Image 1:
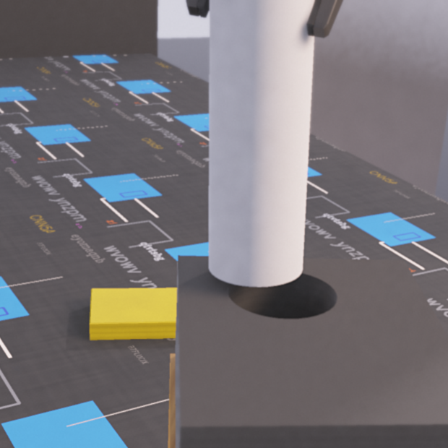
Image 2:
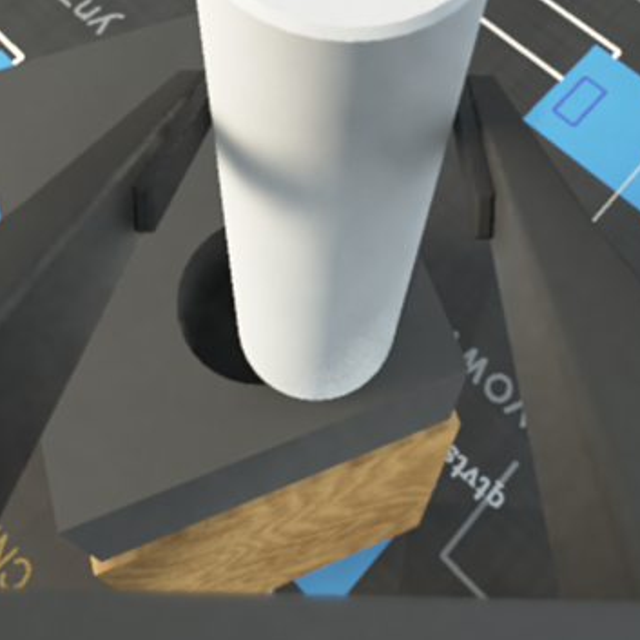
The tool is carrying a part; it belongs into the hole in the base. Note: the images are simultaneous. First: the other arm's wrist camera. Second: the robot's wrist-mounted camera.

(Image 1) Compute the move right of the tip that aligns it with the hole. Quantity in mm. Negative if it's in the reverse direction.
8.2

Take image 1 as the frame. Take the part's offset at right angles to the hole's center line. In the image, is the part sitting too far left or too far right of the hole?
Left

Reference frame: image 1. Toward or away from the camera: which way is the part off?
Away from the camera

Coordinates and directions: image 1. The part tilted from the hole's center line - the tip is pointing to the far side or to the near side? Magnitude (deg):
near side, 1 degree

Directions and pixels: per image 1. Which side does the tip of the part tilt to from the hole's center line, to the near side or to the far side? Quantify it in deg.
near side, 1 degree

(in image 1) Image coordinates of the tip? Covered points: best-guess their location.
(255, 267)

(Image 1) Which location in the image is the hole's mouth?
(282, 293)

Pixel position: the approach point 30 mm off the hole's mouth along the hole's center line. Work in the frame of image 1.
(290, 193)

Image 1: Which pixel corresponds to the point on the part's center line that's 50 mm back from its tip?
(260, 94)

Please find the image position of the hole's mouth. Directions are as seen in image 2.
(264, 295)

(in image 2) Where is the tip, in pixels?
(317, 319)

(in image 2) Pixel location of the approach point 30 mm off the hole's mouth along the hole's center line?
(252, 227)

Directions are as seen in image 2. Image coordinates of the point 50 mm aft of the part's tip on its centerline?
(326, 195)

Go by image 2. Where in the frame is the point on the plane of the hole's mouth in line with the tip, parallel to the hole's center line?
(317, 326)

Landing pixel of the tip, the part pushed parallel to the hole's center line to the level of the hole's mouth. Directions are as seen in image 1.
(254, 279)

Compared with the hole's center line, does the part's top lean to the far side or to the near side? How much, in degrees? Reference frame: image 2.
near side, 1 degree
